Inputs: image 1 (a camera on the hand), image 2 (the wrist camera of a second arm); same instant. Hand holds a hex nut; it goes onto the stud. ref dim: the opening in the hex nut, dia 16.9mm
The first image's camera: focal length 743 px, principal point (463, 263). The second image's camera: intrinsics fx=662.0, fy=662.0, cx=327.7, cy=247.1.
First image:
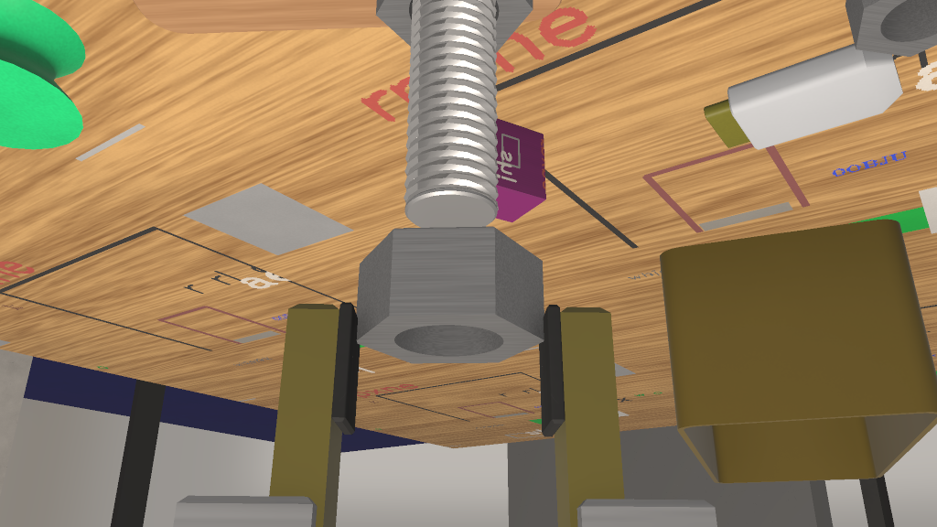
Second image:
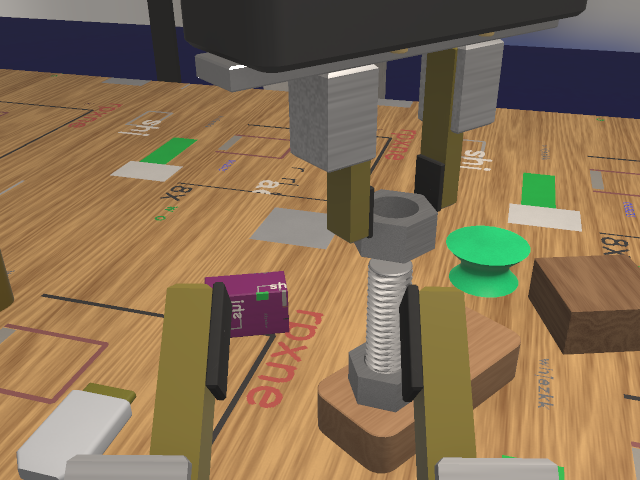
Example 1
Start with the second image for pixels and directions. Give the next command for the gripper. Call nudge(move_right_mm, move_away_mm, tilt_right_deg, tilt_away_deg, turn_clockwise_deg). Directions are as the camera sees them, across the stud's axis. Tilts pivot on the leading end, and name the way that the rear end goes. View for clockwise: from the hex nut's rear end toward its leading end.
nudge(0.0, 0.0, 0, 0, 0)
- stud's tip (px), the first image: (451, 215)
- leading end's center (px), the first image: (450, 260)
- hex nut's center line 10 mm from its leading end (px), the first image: (449, 319)
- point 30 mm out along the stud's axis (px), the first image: (448, 394)
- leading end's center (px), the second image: (391, 242)
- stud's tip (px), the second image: (390, 263)
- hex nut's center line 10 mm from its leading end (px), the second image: (393, 216)
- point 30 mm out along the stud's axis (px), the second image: (394, 184)
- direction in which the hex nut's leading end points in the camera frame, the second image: [0.00, 0.87, 0.49]
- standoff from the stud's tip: 0.82 cm
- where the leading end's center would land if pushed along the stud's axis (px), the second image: (390, 263)
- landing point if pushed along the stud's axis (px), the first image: (451, 214)
